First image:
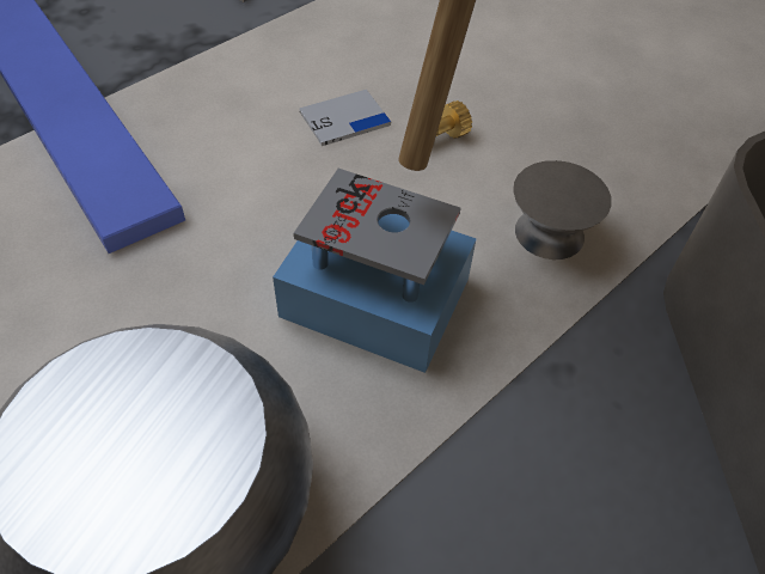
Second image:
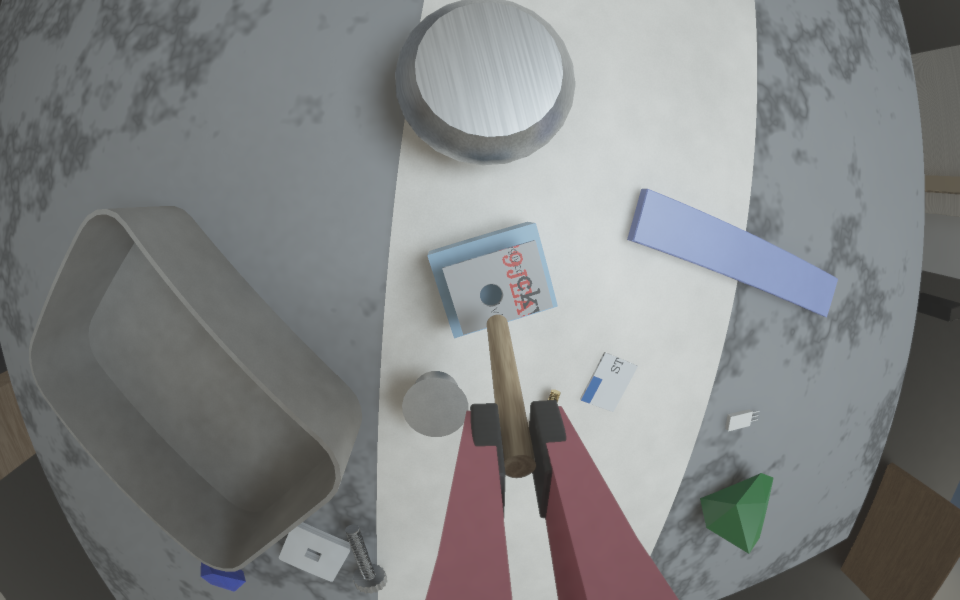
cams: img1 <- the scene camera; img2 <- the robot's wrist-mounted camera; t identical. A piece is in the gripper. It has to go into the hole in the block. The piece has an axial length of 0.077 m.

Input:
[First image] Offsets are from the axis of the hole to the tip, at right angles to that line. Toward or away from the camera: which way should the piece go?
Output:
Toward the camera

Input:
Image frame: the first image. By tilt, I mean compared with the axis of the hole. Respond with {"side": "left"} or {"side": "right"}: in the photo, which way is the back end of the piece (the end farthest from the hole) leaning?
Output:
{"side": "right"}

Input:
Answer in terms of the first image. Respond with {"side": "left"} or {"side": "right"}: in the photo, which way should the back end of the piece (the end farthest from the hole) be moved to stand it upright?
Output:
{"side": "left"}

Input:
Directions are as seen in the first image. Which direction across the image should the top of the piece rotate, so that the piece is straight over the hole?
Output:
Left

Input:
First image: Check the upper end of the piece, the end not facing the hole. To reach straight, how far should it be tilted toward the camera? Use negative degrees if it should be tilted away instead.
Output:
9°

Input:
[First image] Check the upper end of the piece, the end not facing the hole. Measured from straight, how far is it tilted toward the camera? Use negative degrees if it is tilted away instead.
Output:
-9°

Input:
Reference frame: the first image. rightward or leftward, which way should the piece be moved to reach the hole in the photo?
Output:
leftward

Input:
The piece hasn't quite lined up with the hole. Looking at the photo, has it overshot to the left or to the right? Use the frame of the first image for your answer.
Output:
It has overshot to the right.
